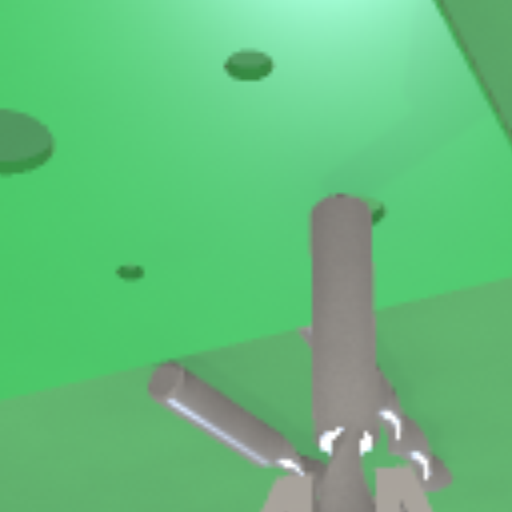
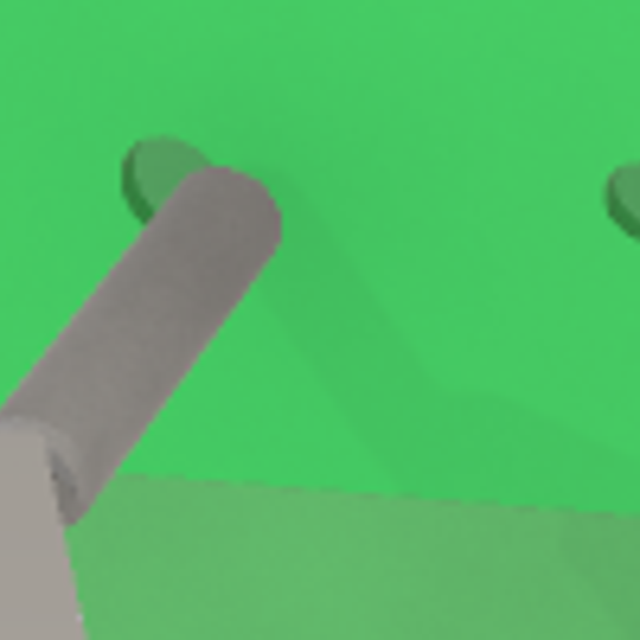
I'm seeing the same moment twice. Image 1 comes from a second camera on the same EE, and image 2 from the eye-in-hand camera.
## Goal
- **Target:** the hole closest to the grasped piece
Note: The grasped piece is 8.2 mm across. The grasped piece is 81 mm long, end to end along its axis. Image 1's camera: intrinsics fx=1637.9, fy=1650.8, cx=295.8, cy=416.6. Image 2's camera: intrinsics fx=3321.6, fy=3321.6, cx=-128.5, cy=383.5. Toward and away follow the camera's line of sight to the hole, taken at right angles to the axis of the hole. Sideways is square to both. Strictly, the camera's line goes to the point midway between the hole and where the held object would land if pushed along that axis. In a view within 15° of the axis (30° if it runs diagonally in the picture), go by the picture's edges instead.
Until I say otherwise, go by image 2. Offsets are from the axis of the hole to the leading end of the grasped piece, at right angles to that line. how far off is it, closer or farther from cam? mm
closer, 5 mm
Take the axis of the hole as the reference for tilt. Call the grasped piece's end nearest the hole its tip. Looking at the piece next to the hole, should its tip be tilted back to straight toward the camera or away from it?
Its tip should be tilted back toward the camera.
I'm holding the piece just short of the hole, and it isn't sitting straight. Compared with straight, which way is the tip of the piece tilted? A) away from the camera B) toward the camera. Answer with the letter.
A
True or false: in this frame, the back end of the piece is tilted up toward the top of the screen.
False
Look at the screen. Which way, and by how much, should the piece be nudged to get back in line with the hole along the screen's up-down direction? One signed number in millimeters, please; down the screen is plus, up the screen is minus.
-4 mm
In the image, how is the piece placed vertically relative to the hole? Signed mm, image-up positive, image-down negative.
-4 mm
